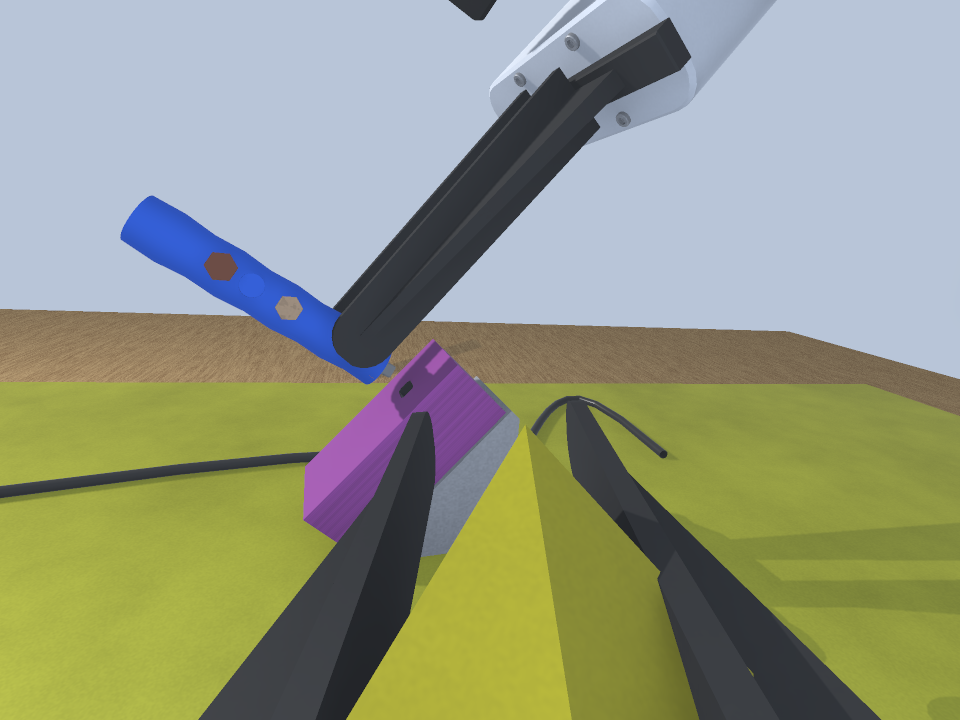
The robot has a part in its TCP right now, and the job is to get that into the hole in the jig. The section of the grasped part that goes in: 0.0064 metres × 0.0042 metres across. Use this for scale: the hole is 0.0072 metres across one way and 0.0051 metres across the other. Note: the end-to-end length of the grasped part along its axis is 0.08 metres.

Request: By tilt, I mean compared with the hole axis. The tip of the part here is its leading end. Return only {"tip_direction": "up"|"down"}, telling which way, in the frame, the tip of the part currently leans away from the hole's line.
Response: {"tip_direction": "up"}

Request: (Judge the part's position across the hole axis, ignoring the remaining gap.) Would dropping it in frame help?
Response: Yes

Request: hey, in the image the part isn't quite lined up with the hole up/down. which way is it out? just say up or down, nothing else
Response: up

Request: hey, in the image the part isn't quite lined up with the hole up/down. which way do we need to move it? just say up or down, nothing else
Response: down

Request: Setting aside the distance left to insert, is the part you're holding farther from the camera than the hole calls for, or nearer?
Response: Farther

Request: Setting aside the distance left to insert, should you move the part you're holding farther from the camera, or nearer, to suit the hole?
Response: Nearer
